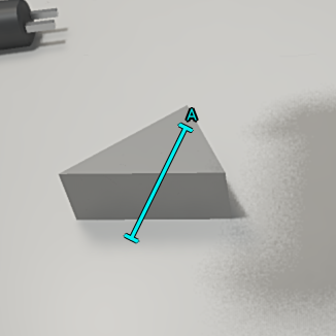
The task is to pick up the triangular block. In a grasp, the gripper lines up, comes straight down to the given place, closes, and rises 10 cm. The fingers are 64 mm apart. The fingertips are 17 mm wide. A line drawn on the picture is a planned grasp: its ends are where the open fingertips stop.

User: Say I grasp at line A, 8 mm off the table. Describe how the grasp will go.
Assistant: It's held firmly, and lifts cleanly.
